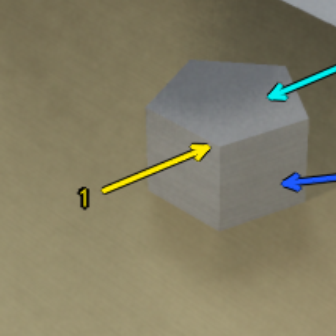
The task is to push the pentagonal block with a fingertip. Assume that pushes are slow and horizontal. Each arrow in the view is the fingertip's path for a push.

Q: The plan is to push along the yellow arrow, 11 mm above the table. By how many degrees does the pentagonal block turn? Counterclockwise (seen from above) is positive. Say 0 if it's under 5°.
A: -34
